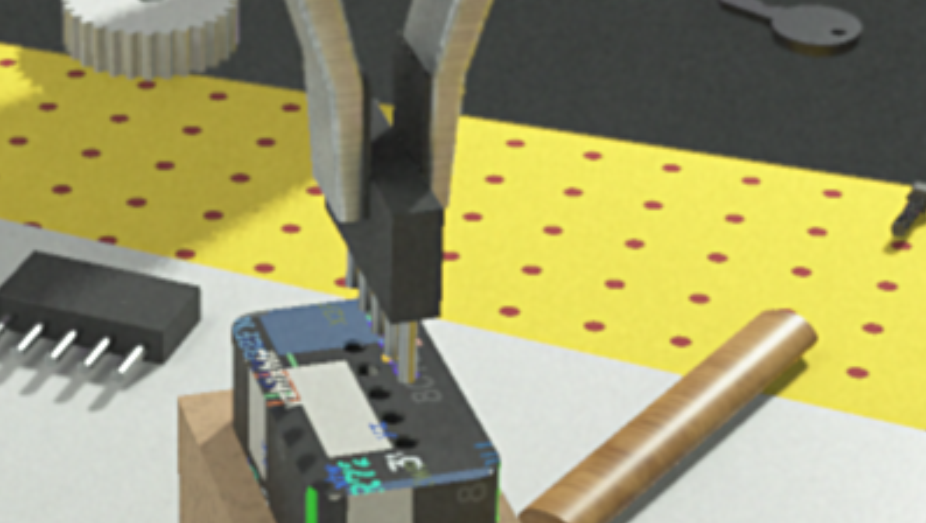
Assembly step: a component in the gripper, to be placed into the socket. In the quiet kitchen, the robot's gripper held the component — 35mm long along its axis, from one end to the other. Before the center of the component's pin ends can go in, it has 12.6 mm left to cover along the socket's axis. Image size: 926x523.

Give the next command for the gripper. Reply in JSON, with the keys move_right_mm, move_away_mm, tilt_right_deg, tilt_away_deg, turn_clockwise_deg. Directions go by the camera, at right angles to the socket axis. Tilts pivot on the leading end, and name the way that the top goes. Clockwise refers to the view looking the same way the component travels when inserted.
{"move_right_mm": 0.1, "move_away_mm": -0.3, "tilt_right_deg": 0, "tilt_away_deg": 0, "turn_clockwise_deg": 0}
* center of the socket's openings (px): (379, 392)
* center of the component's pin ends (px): (379, 330)
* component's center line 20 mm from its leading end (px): (381, 230)
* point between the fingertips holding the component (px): (380, 191)
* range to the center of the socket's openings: 57.6 cm
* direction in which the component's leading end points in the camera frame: [0.02, 0.88, 0.48]
